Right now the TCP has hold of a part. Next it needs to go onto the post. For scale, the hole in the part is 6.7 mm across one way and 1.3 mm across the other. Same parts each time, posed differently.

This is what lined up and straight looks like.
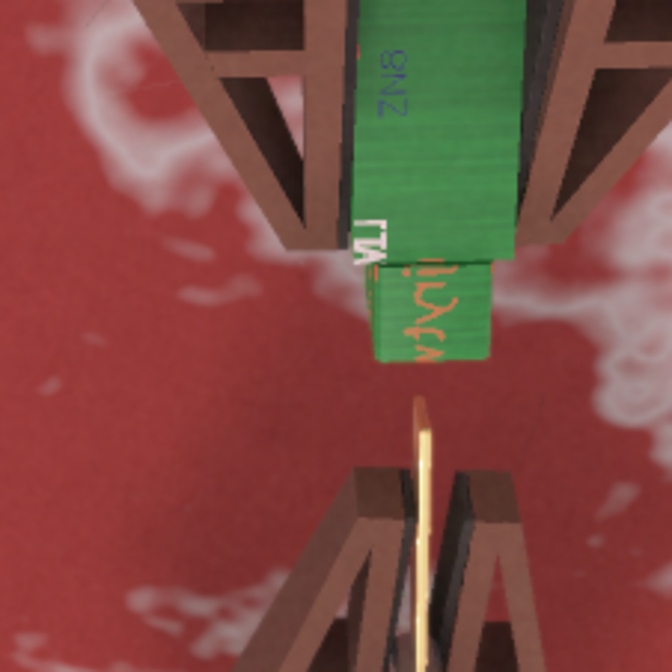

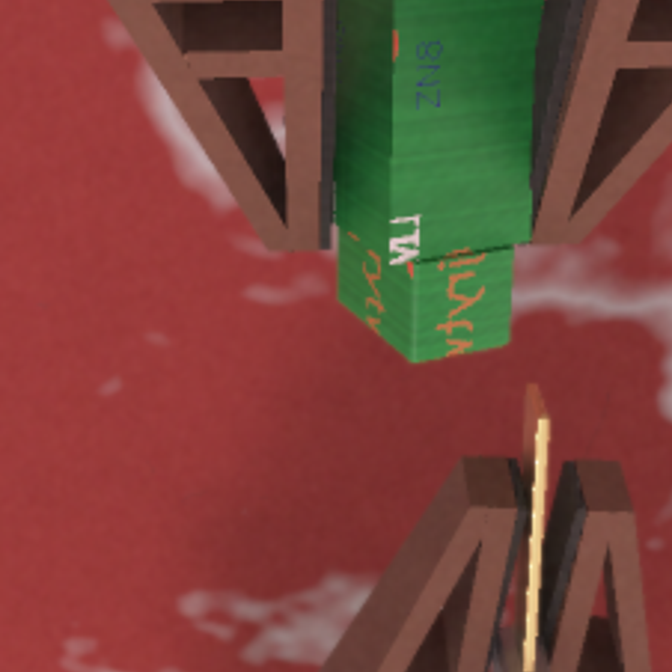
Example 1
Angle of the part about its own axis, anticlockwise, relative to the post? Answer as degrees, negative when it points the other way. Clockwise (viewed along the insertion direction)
22
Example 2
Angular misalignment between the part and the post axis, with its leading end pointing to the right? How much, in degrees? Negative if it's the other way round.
0
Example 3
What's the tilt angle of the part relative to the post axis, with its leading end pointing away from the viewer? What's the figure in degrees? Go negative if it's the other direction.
-3
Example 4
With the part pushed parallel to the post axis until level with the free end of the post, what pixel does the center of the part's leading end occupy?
(419, 400)
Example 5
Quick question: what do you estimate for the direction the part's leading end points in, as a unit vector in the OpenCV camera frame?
[0.01, 0.93, 0.37]

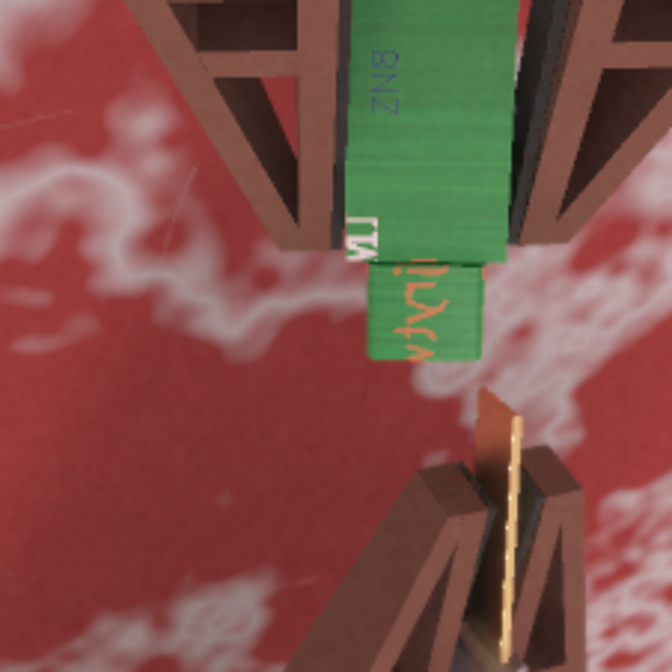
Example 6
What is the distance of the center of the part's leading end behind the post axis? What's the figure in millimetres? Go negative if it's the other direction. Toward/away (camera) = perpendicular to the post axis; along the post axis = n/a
-3.9
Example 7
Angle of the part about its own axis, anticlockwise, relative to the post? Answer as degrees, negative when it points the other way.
-28
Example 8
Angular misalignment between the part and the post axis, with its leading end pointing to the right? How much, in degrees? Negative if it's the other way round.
0
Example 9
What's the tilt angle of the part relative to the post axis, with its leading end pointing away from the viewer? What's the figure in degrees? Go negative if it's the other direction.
0
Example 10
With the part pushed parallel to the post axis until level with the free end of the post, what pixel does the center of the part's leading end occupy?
(422, 419)
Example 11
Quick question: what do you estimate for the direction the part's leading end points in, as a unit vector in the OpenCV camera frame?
[0.02, 0.91, 0.42]

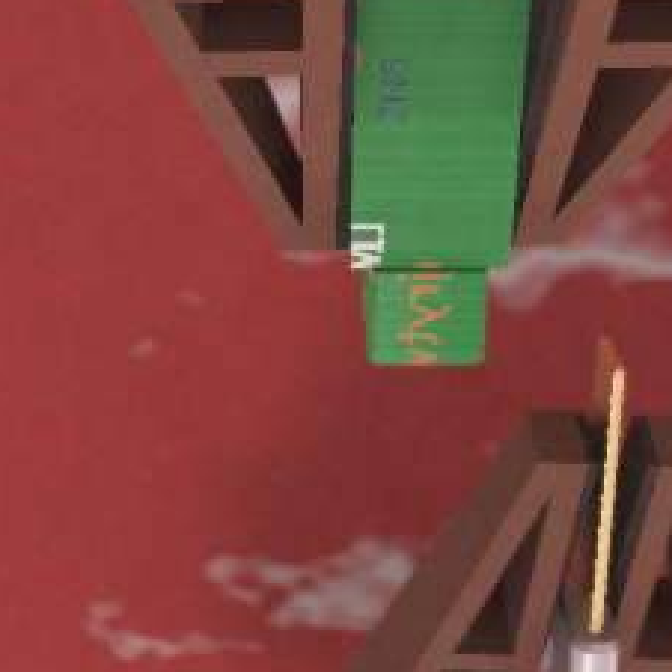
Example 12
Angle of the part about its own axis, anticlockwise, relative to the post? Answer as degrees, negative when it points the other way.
-1
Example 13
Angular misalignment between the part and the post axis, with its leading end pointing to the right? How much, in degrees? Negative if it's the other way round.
-1
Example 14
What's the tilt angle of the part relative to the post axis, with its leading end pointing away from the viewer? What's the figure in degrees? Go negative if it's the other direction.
2
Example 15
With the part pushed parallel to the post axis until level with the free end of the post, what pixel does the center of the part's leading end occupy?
(418, 341)
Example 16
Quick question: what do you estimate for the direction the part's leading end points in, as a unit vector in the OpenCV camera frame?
[0.00, 0.89, 0.46]

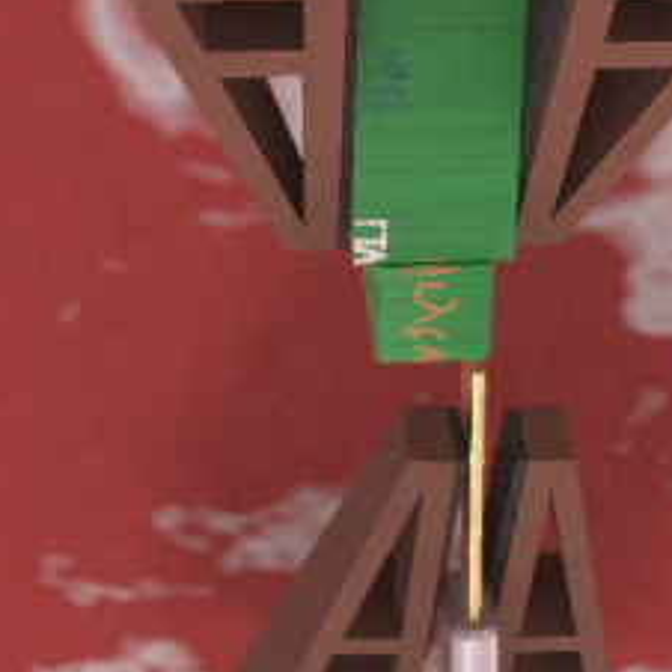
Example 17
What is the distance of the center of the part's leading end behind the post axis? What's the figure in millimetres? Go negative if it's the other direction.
1.0
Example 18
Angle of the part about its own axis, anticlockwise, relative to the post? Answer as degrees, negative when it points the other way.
-1
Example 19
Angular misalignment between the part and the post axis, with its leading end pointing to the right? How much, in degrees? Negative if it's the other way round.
-1
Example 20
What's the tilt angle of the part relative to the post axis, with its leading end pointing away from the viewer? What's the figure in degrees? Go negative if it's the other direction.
-5
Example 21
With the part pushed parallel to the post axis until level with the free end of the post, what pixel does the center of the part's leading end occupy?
(424, 346)
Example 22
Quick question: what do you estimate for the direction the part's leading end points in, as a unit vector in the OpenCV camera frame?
[0.02, 0.91, 0.42]

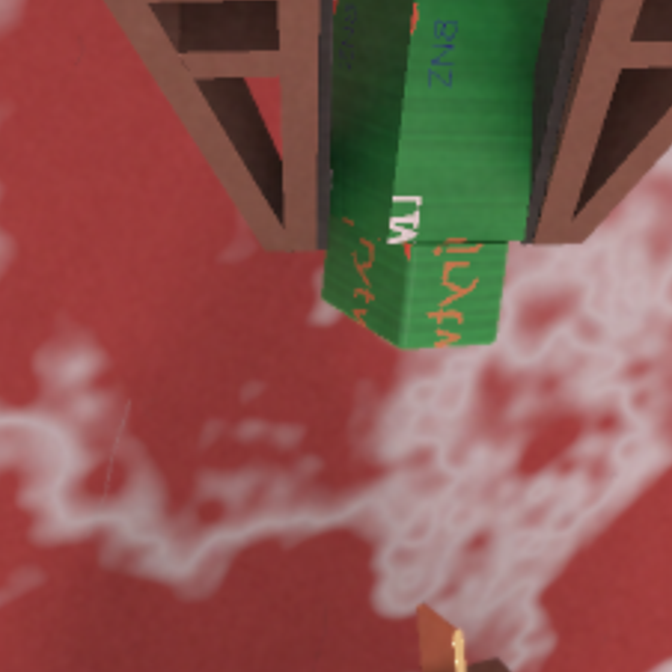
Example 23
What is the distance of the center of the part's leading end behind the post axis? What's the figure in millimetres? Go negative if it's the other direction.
1.7
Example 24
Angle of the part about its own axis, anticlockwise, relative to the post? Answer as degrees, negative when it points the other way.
-1
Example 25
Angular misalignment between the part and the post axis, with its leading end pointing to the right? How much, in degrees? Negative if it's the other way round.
-11
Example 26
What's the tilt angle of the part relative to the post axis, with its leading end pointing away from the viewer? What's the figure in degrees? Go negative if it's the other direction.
-2
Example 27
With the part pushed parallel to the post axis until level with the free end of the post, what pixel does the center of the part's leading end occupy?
(428, 608)
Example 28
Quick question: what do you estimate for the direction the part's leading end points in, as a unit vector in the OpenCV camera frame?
[-0.09, 0.96, 0.25]

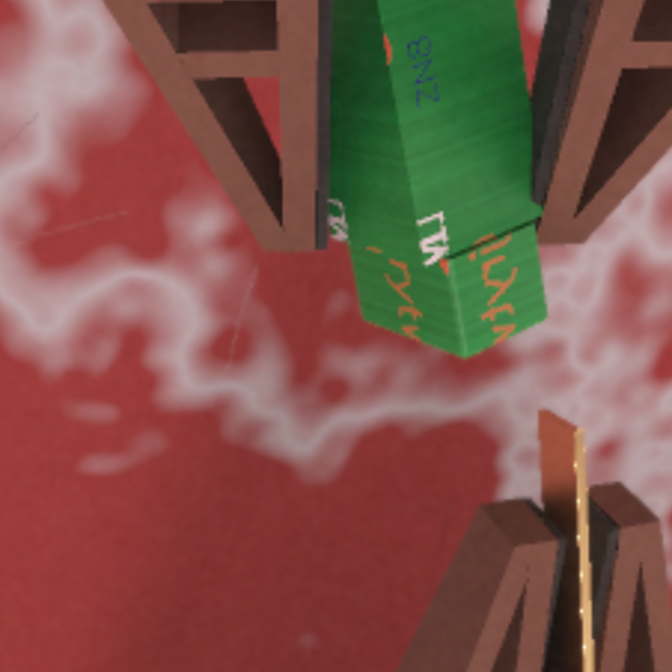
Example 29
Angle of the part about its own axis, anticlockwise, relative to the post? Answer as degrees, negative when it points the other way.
12
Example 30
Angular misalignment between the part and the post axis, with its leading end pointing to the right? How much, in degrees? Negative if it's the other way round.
6
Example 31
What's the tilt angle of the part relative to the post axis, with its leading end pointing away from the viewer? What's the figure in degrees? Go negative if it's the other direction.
6
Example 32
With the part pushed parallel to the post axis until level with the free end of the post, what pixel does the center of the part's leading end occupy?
(459, 423)
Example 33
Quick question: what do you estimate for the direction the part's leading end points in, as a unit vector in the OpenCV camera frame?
[0.19, 0.92, 0.34]

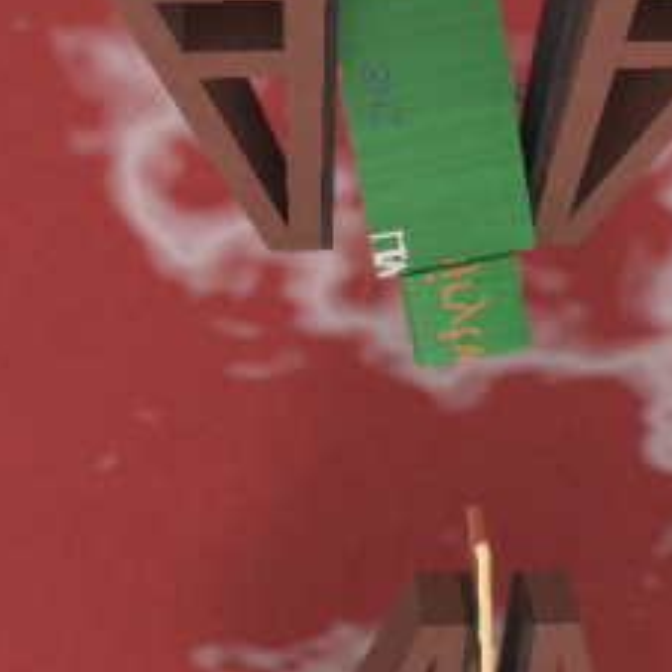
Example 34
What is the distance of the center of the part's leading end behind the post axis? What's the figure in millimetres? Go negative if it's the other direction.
1.2
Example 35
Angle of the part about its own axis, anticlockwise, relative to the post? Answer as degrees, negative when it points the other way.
0
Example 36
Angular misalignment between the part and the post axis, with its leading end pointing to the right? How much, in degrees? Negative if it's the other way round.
7
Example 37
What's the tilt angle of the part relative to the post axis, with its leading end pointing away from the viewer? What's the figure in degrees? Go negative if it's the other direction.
1
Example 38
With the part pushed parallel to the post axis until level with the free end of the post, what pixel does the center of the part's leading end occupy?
(470, 516)
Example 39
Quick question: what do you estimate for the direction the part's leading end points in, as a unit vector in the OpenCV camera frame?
[0.20, 0.88, 0.42]
